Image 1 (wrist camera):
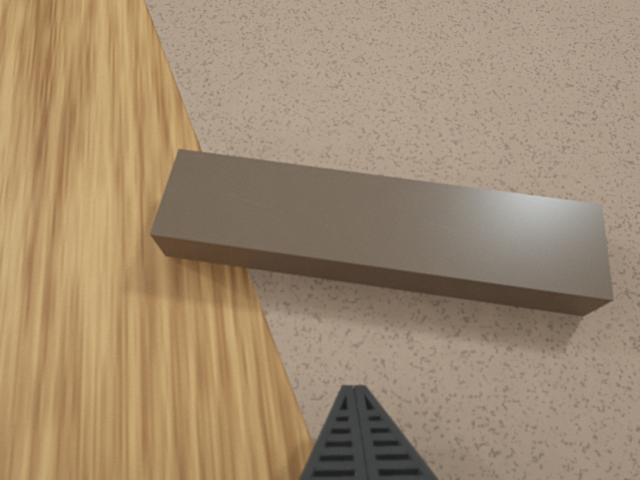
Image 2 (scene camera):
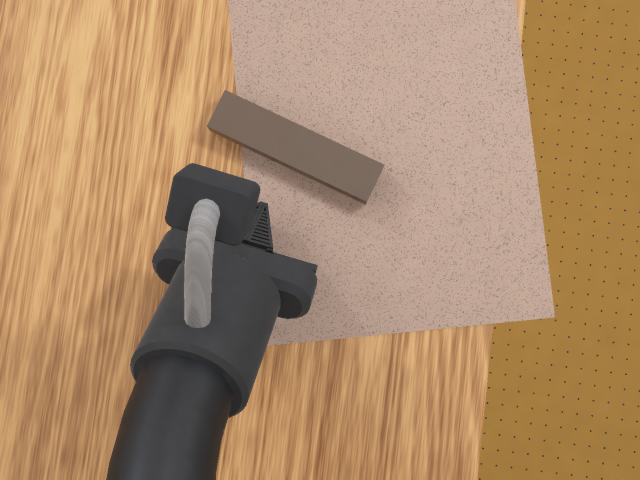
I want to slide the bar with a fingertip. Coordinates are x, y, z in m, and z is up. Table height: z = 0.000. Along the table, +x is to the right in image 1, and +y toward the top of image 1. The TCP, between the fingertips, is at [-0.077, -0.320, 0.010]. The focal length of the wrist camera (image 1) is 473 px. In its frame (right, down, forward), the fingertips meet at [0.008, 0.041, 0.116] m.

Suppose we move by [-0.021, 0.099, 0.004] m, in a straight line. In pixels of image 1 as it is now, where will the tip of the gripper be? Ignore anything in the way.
[280, 87]

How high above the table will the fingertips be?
0.014 m

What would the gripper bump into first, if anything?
The bar
